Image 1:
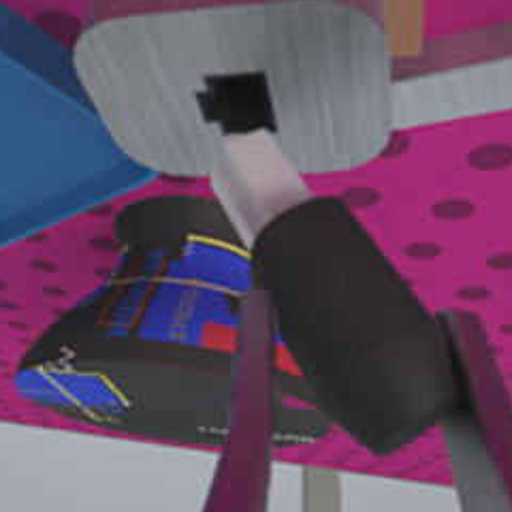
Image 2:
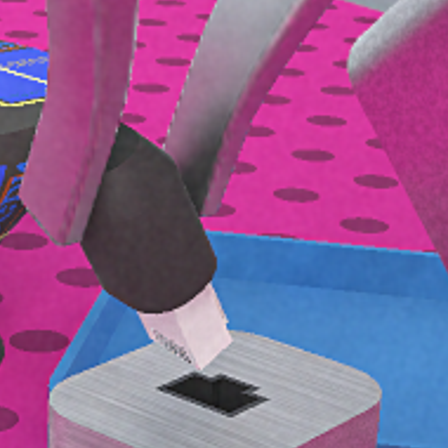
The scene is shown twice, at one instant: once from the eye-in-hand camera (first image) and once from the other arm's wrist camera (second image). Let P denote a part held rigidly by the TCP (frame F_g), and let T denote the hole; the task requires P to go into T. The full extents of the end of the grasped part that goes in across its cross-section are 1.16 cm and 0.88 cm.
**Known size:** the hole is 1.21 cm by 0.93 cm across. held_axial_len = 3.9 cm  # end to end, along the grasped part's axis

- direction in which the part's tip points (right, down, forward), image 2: [0.31, 0.64, 0.70]
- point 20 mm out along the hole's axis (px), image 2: (220, 266)
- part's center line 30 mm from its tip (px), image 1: (362, 344)
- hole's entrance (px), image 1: (242, 105)
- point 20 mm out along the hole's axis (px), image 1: (229, 224)
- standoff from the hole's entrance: 7 mm
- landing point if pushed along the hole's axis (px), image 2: (189, 384)
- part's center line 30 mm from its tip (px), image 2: (122, 196)
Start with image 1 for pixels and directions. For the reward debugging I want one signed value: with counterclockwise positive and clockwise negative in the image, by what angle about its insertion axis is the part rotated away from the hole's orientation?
-12°
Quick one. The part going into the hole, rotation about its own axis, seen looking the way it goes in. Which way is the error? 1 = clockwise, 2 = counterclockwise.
1
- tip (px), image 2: (191, 340)
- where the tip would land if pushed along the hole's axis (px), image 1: (246, 123)
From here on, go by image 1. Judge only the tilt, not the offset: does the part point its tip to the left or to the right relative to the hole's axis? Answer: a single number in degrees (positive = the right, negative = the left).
-31
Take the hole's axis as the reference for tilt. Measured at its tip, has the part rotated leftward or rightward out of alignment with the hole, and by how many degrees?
Leftward, 31°
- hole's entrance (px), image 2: (212, 394)
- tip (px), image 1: (243, 160)
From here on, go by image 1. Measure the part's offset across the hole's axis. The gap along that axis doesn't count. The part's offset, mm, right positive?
1 mm
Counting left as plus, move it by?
1 mm
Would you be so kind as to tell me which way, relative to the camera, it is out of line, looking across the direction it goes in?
Away from the camera
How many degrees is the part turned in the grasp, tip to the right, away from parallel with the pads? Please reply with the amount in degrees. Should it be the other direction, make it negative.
-32
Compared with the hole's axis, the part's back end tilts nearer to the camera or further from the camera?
nearer
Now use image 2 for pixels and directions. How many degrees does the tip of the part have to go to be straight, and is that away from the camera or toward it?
26°, toward the camera
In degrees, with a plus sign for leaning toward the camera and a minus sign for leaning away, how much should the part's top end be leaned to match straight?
-26°
